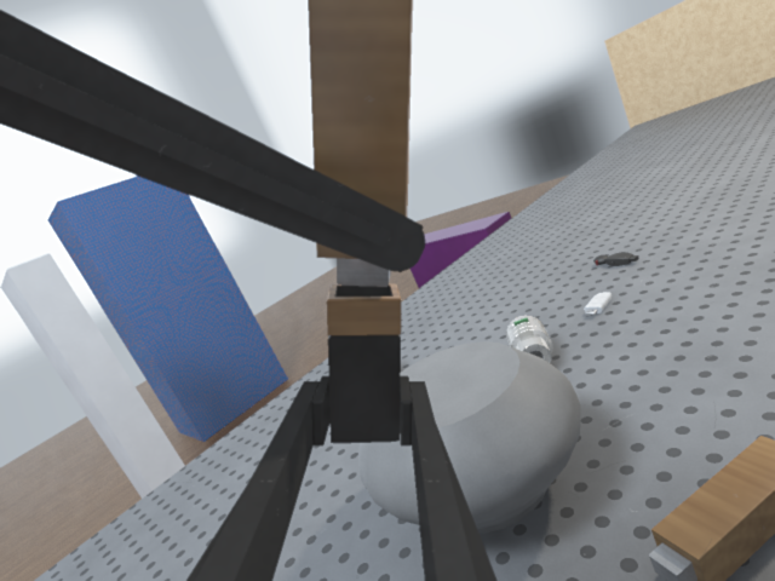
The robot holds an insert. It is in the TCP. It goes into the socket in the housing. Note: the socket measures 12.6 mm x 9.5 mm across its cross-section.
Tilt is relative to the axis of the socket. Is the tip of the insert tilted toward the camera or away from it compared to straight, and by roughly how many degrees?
Away from the camera, 3°

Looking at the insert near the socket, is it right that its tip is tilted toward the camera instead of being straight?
No

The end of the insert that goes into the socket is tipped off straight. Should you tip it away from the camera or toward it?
toward
